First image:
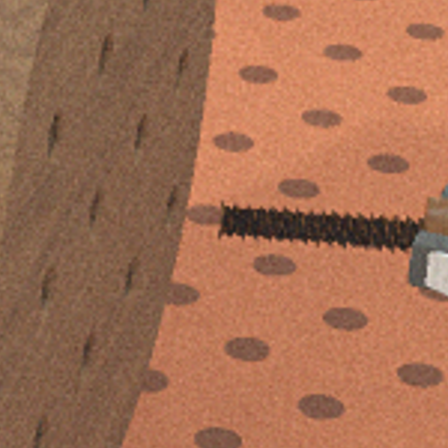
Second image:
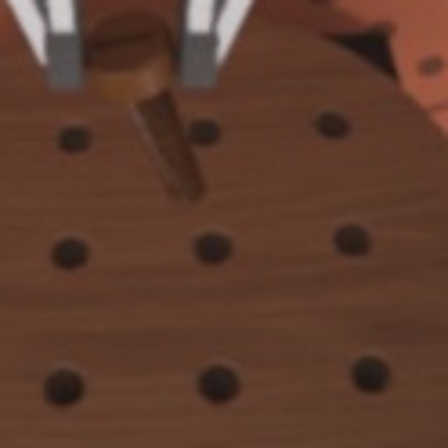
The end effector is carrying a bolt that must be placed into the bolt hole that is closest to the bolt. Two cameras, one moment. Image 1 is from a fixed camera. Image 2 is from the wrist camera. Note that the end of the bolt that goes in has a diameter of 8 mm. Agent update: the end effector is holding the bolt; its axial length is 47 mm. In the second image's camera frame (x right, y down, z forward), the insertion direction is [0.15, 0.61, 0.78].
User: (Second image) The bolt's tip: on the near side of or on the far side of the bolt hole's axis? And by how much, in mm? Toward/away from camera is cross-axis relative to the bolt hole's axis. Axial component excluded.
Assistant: near side, 0.7 mm
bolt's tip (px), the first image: (219, 219)
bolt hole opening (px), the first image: (96, 213)
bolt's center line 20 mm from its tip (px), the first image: (321, 228)
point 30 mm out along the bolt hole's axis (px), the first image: (245, 240)
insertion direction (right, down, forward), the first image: [-0.96, -0.19, 0.20]
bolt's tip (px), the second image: (187, 192)
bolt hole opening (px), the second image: (212, 245)
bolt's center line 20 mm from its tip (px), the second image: (164, 135)
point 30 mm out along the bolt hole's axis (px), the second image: (214, 171)
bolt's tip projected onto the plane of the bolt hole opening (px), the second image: (188, 247)
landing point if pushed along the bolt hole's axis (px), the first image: (104, 198)
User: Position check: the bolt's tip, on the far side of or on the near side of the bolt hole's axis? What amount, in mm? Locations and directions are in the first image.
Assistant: far side, 4.6 mm
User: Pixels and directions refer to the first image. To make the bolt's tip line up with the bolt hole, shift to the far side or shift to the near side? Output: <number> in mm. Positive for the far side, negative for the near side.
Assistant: -4.6
